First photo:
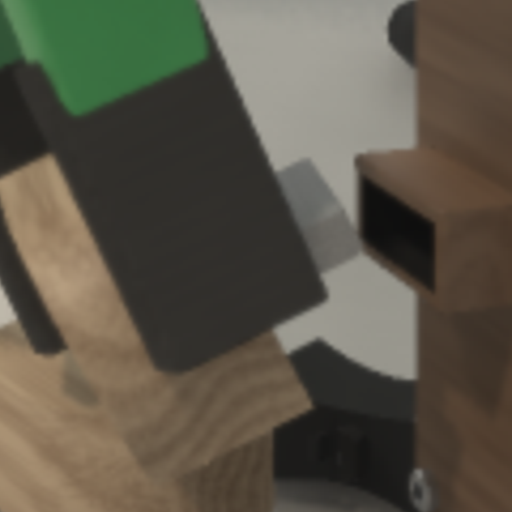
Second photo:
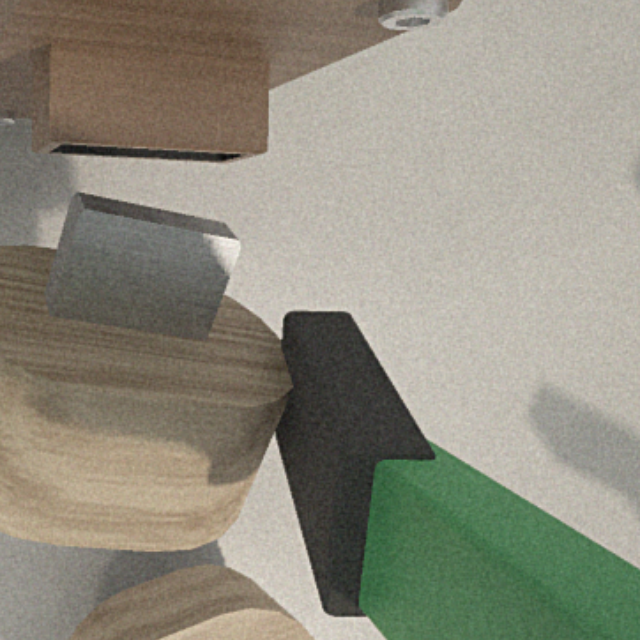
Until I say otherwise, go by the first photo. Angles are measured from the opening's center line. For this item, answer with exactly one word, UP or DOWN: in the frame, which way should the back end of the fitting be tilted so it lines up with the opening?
UP
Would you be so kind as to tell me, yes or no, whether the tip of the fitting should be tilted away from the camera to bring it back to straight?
Yes
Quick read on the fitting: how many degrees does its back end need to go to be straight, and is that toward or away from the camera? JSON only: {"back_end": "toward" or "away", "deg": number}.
{"back_end": "toward", "deg": 17.5}
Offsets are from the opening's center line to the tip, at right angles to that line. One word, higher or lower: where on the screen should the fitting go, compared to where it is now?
lower
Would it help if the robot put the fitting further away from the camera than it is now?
Yes
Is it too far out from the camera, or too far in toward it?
Too far in toward the camera, 1.6 mm.
